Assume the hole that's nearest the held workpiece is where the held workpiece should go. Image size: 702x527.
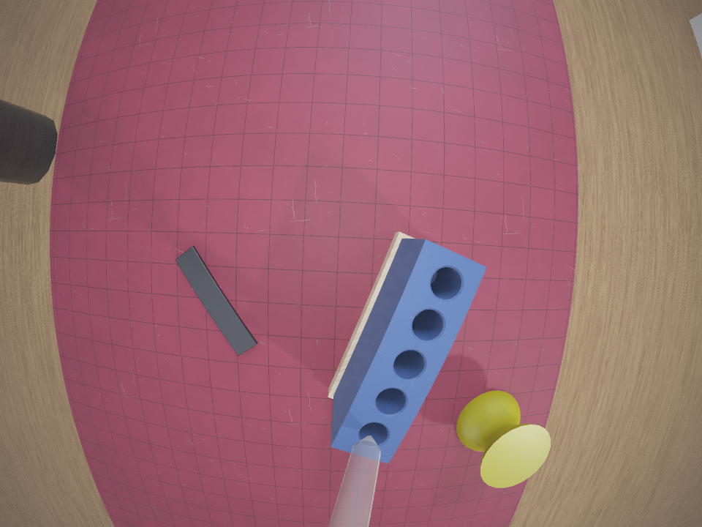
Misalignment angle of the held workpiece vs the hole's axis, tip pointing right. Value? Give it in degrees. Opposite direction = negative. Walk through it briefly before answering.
Tip at (369, 438)
50 mm back along its center line: (355, 497)
If it were straight, that would be at (377, 498)
The difference has a component of 21.2 px left
At about 2.3 px/mm, that's 21.2 / 2.3 = 9.2 mm
Its tail end leans asin(9.2 / 50) = 11° that way, so its tip points right
Answer: 11
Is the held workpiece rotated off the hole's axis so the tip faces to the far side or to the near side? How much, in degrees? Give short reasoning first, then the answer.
Tip at (369, 438)
50 mm back along its center line: (355, 497)
If it were straight, that would be at (377, 498)
The difference has a component of 2.4 px to the near side
At about 1.51 px/mm, that's 2.4 / 1.51 = 1.6 mm
Its tail end leans asin(1.6 / 50) = 2° that way, so its tip points to the far side
Answer: far side, 2°
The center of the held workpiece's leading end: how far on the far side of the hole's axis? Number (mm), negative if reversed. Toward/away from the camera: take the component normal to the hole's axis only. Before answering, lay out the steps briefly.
Tip at (369, 438), hole at (373, 435)
Gap along the axis ≈ 6.2 mm
Pushed straight in, it lands at (368, 432)
Its miss has a component of 3.8 px to the near side
Scale that way ≈ 1.37 px/mm
Offset = 3.8 / 1.37 = 2.8 mm
Answer: -2.8
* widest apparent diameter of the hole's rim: 30 px
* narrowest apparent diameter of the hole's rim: 23 px
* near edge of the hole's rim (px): (371, 423)
